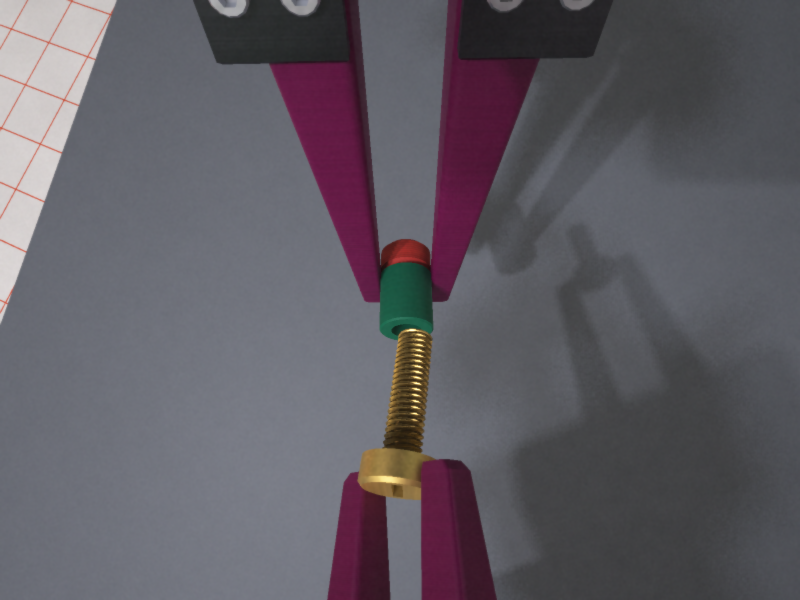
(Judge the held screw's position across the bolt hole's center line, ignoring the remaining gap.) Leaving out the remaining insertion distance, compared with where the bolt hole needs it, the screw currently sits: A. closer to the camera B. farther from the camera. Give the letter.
A

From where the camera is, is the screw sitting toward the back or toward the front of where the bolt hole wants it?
front

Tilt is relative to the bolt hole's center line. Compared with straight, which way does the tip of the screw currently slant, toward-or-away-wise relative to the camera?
Away from the camera

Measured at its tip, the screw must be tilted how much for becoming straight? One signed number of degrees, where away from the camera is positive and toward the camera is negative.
-6°

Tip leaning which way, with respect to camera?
Away from the camera.

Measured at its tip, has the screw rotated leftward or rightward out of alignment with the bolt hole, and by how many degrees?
Rightward, 7°

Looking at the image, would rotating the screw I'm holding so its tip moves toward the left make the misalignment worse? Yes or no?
No

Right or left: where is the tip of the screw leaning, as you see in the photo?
right

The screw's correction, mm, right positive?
-1.8 mm

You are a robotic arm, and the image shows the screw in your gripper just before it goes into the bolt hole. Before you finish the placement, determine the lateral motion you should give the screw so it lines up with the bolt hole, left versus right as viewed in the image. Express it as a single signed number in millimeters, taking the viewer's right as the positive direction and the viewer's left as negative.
-1.8 mm

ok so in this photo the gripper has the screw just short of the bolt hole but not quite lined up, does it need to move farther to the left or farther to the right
farther to the left
